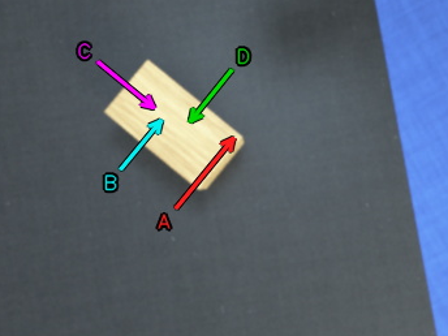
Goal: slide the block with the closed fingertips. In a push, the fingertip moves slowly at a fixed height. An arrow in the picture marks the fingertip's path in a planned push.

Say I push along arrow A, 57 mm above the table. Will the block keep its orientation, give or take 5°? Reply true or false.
false
